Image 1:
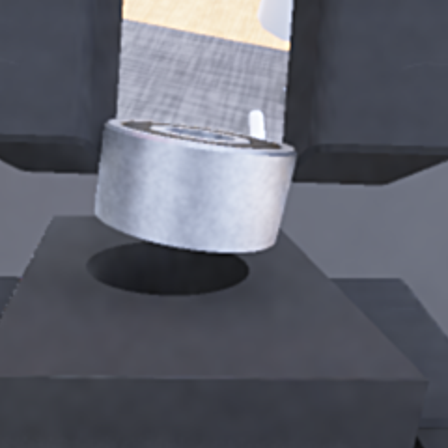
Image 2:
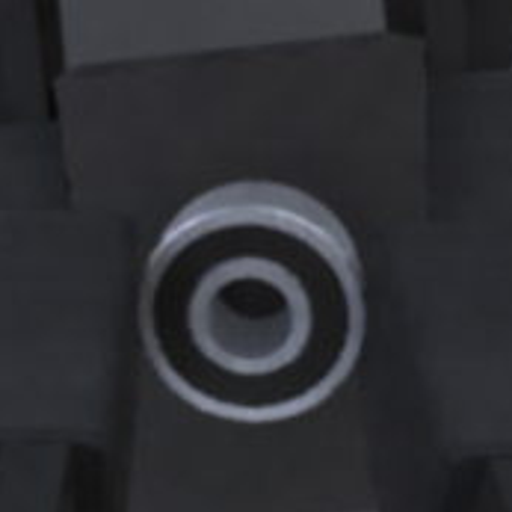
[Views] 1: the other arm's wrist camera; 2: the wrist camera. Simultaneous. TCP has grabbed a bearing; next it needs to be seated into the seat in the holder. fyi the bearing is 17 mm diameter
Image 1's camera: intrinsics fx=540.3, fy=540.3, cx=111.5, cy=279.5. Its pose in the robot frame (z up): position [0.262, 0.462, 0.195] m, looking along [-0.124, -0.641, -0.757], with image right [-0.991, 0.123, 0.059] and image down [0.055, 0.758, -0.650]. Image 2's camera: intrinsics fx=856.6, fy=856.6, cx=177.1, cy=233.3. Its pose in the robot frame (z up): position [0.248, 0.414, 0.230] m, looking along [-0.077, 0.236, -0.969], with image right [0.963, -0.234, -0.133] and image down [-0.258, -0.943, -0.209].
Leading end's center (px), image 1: [183, 221]
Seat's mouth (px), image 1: [166, 264]
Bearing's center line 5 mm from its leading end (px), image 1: [193, 168]
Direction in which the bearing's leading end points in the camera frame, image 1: [-0.13, 0.92, 0.36]
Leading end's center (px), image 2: [255, 282]
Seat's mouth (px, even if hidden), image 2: [266, 315]
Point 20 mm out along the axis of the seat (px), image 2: [294, 419]
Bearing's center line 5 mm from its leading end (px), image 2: [251, 303]
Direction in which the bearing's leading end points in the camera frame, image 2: [0.14, -0.27, 0.95]
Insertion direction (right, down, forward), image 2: [0.01, -0.27, 0.96]
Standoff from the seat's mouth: 6 mm
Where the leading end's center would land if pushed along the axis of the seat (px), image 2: [249, 260]
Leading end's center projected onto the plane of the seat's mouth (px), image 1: [181, 282]
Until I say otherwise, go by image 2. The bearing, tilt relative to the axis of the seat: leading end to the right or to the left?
Right
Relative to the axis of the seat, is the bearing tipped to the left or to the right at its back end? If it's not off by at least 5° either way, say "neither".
Left
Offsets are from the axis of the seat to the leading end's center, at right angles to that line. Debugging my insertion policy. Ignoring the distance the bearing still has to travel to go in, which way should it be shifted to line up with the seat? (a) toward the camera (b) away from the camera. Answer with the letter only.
b
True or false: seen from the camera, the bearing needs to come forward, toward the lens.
False
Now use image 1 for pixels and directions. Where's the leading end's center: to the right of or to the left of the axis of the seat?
Right
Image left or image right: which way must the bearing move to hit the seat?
Image left
